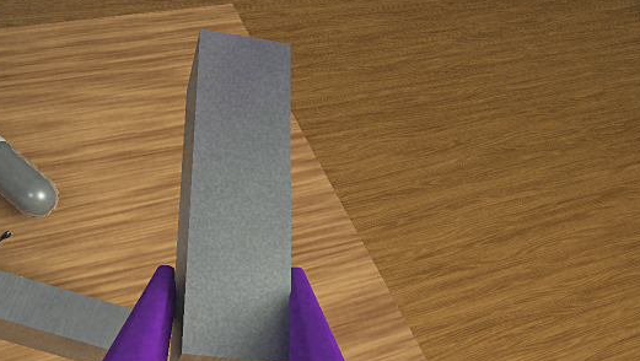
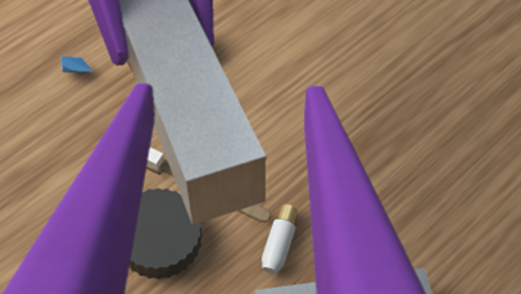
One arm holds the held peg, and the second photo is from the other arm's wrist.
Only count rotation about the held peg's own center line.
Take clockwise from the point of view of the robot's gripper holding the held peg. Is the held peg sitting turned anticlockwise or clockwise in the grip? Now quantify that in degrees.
Clockwise, 13°
